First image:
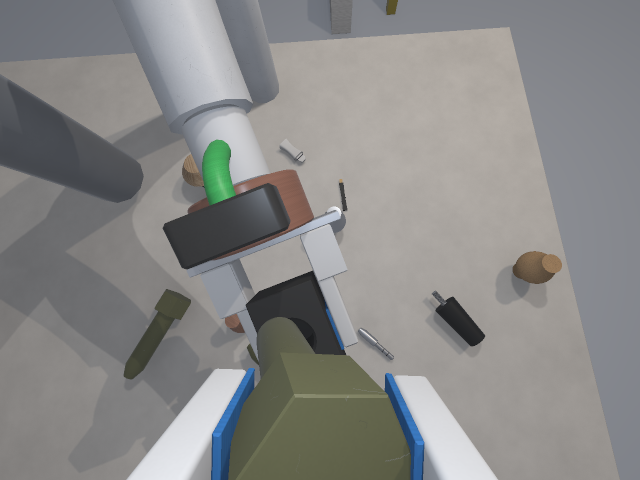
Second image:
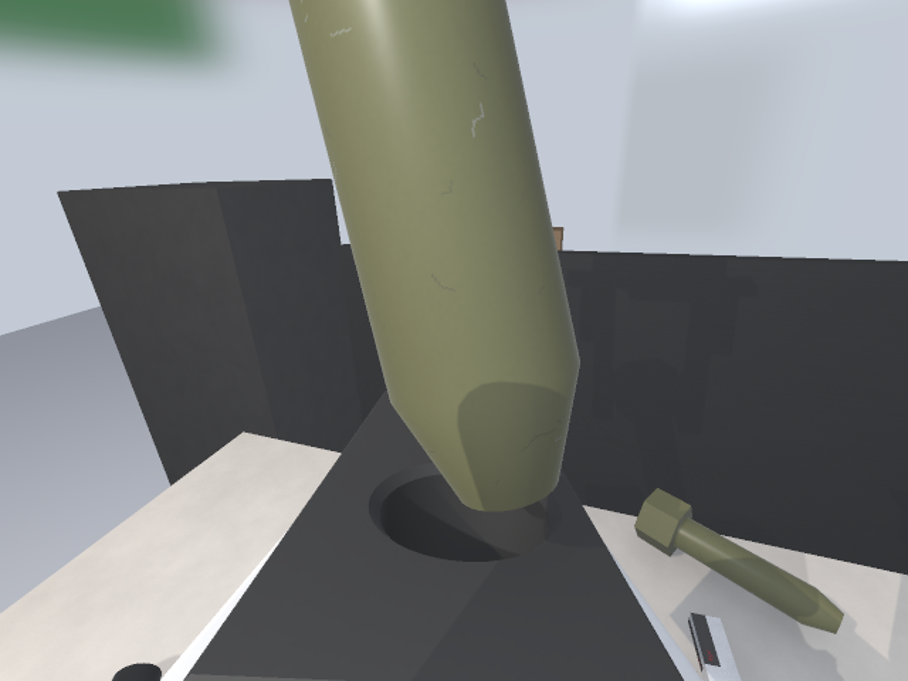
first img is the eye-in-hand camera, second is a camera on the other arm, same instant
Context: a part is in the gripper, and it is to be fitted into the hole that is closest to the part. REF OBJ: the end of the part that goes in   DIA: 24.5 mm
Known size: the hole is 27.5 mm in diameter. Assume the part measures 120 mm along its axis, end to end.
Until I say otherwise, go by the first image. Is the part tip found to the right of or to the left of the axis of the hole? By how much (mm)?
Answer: Left, 11.8 mm
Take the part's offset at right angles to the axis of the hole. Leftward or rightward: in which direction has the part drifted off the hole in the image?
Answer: Leftward
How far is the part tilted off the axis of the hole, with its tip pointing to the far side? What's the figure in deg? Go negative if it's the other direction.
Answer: 9.2
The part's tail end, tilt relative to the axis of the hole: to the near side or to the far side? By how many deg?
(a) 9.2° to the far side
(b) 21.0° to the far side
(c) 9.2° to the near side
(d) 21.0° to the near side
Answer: c
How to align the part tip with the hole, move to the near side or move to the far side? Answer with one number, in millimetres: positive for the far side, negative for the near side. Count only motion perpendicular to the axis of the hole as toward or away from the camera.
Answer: 5.8
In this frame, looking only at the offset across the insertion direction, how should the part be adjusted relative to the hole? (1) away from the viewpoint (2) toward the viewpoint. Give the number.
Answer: 1
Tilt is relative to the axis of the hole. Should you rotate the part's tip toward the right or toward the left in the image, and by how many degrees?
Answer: Toward the right, 12.6°
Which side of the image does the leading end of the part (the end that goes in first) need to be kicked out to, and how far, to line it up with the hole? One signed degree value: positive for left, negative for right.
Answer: -12.6°
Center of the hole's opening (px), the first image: (292, 341)
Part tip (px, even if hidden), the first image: (276, 331)
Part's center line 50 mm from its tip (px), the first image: (287, 362)
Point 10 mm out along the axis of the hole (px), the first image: (290, 348)
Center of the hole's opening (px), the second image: (464, 500)
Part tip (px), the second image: (507, 484)
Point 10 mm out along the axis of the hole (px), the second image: (467, 441)
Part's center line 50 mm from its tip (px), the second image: (419, 97)
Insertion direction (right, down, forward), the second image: [-0.04, 0.99, 0.12]
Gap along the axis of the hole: 9.0 mm
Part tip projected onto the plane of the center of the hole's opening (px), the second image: (504, 547)
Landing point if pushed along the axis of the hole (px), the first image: (278, 326)
